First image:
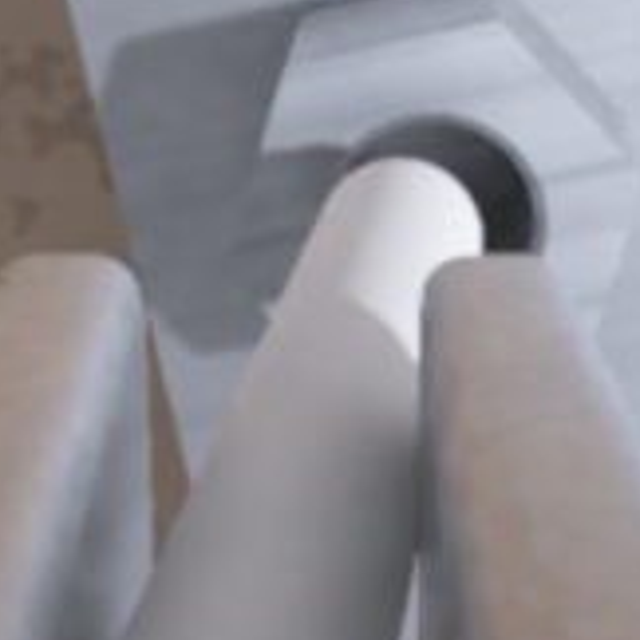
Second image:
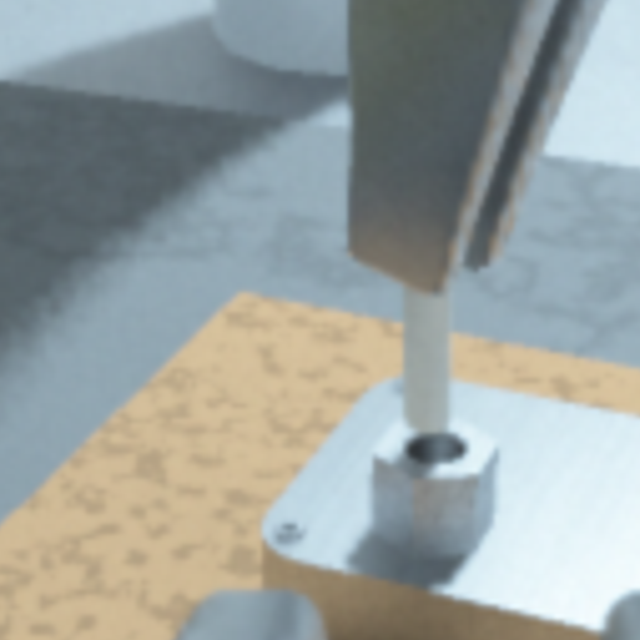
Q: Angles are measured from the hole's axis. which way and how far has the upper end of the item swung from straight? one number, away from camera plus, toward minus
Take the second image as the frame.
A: -4.2°
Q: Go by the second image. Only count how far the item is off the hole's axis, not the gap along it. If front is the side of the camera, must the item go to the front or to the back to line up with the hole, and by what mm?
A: To the back, 1 mm.
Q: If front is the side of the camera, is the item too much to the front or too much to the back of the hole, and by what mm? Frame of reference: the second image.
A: Too much to the front, 1 mm.
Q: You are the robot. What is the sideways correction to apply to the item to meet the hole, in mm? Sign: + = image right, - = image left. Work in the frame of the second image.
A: +1 mm
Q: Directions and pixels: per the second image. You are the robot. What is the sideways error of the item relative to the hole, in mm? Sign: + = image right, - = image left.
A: -1 mm
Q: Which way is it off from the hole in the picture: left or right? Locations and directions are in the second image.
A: Left
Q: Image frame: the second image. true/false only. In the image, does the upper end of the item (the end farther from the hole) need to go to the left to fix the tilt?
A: false
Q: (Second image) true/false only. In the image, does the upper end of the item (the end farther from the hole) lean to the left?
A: true
